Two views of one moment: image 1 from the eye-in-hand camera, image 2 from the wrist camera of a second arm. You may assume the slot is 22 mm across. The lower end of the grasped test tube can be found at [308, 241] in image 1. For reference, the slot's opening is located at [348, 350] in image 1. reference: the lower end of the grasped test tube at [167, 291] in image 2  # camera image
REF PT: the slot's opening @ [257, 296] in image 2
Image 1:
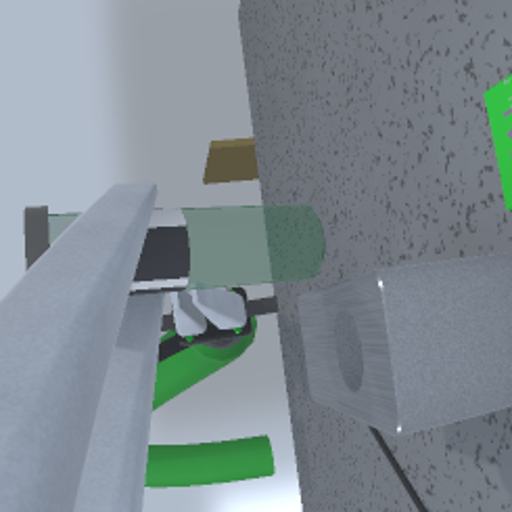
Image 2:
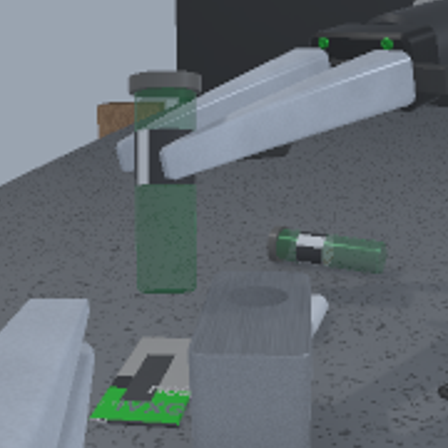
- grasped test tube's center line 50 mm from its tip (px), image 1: [124, 253]
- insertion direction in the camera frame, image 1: [0.98, -0.11, 0.19]
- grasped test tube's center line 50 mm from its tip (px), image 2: [165, 144]
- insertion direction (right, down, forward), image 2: [0.01, 0.91, 0.42]
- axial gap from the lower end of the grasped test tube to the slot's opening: 4.3 mm
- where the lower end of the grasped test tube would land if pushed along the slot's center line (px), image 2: [167, 303]
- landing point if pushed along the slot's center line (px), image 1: [323, 240]
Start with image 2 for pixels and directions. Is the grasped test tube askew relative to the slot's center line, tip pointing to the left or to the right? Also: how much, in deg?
left, 1 deg
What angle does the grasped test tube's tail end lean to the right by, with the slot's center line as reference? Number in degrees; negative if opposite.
1
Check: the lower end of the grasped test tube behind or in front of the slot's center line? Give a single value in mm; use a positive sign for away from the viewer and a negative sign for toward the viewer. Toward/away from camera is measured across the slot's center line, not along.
-4.2
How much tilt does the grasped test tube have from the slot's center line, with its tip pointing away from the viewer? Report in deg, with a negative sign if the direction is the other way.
-13
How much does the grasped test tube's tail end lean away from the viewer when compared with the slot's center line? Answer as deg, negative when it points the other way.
13
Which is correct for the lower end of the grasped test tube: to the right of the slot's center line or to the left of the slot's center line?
left
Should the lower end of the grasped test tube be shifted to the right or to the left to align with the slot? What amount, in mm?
right, 31.0 mm
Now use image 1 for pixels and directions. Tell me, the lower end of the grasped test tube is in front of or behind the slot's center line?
behind
